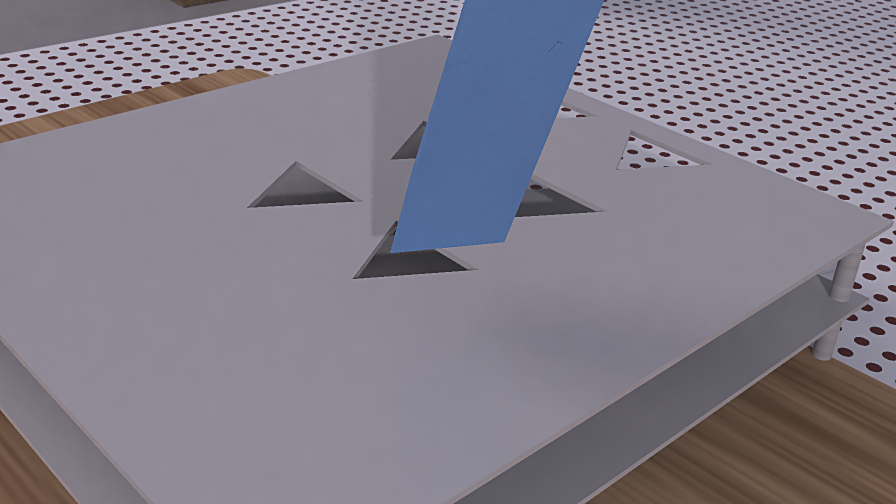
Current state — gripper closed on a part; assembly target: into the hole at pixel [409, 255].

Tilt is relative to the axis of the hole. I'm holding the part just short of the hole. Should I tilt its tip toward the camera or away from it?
Toward the camera.

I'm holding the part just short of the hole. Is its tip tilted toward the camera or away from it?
Away from the camera.

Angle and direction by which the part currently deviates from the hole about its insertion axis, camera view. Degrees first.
11° counterclockwise

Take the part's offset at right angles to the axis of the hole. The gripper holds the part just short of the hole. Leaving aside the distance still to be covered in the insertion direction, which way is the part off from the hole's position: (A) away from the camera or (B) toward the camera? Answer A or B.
B

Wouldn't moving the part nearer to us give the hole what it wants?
No

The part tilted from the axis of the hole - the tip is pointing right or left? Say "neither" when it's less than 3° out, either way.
left

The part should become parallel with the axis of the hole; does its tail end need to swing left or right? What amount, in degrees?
left, 12°

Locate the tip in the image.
(435, 222)

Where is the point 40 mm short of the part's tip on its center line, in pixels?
(495, 48)

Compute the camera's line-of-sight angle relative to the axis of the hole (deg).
59°

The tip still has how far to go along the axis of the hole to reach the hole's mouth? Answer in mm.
17.6 mm

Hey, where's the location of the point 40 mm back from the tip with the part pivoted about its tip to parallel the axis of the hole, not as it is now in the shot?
(446, 19)

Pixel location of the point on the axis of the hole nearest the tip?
(412, 181)

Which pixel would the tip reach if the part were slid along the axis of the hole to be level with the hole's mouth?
(431, 298)

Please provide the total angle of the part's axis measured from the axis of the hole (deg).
17°
